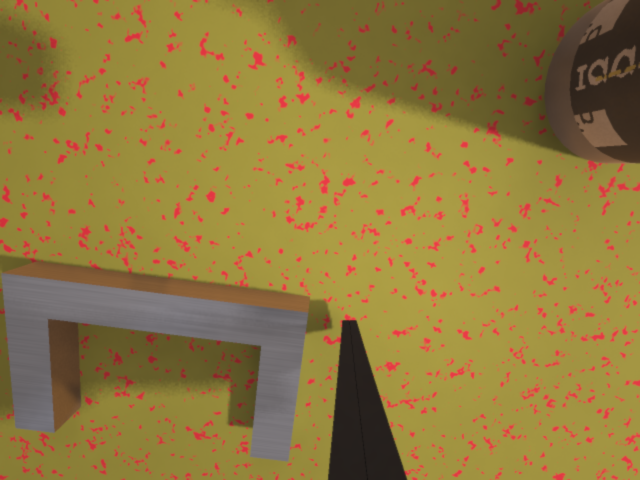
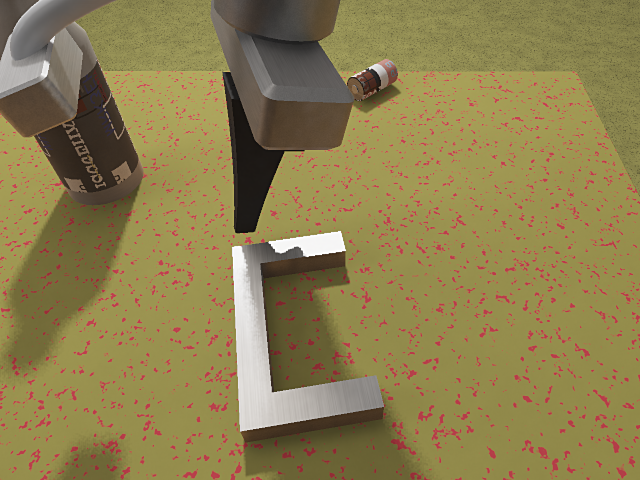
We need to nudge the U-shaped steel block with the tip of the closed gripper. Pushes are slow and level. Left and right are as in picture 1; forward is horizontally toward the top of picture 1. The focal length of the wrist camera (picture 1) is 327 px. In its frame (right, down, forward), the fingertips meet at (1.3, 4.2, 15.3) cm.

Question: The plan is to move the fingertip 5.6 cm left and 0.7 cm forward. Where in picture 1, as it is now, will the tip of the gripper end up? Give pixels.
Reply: (228, 315)

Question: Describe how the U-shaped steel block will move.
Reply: It slides, and turns counterclockwise by about 10° (seen from above).
